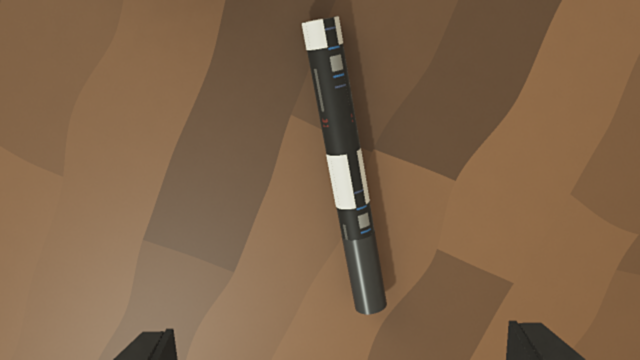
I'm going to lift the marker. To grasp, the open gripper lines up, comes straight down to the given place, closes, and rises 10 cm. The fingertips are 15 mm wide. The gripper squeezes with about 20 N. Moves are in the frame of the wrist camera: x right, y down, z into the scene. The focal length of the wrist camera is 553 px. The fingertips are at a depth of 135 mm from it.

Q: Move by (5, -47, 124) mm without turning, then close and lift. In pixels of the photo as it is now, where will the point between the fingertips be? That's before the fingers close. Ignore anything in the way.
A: (341, 167)

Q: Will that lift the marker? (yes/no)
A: yes
